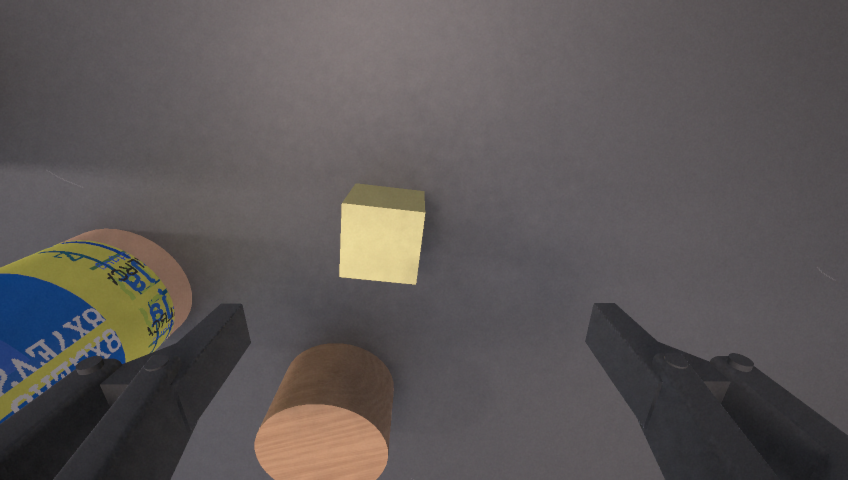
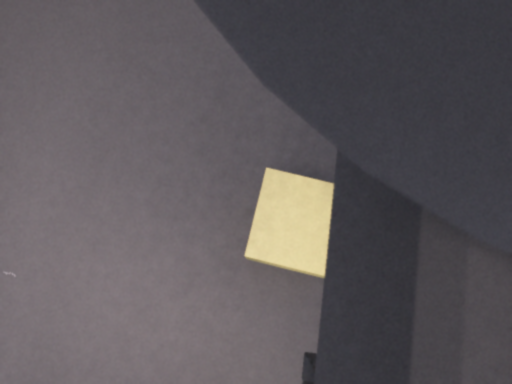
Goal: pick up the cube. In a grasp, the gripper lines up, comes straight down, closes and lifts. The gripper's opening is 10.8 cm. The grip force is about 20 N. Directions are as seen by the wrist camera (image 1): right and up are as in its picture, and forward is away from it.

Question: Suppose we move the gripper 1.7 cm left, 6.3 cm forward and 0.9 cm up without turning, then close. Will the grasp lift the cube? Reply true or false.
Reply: false

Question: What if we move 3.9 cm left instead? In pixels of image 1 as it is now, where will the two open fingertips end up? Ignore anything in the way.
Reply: [122, 324] and [466, 323]

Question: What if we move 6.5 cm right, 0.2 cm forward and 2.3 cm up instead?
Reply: [452, 250] and [785, 250]

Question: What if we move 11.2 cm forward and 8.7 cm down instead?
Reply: [336, 420] and [506, 418]

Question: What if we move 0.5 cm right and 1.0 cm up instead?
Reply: [261, 291] and [603, 290]

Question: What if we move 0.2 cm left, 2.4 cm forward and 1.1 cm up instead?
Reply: [273, 279] and [556, 279]

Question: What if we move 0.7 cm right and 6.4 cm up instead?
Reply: [270, 118] and [611, 120]
